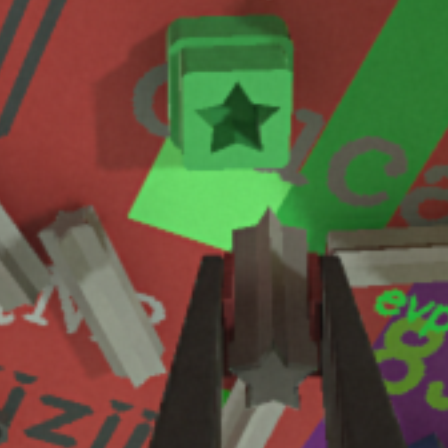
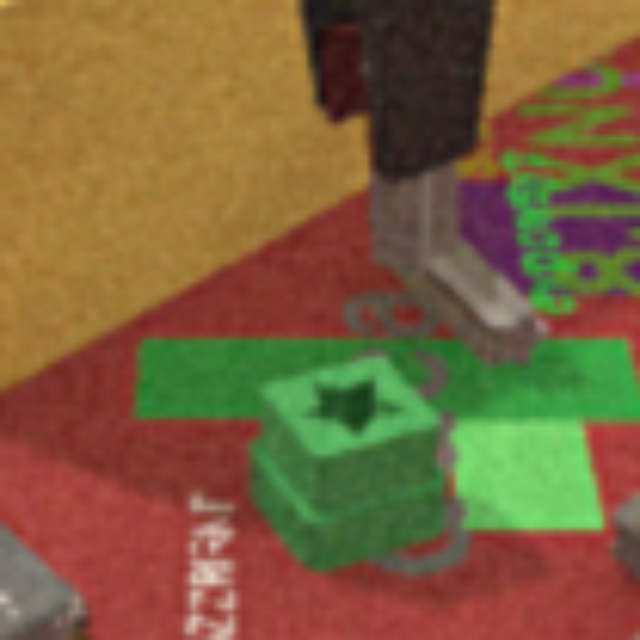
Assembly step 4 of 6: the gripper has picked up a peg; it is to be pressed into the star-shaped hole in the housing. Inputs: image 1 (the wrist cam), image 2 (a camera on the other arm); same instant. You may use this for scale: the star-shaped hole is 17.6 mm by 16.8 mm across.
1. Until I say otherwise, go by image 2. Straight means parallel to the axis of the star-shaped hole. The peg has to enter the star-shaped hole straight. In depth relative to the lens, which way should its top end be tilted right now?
Away from the lens
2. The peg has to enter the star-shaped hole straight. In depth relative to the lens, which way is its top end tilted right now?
Toward the lens
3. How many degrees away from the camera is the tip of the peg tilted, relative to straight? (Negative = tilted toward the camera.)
10°
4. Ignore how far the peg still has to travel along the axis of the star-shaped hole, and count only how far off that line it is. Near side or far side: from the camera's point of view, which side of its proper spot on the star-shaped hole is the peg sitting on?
Far side
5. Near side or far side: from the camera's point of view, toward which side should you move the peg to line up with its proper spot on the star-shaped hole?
Near side
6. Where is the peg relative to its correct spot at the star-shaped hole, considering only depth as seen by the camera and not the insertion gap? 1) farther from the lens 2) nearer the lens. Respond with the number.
1
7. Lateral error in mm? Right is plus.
9 mm
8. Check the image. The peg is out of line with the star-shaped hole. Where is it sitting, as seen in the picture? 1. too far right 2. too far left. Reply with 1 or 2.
1
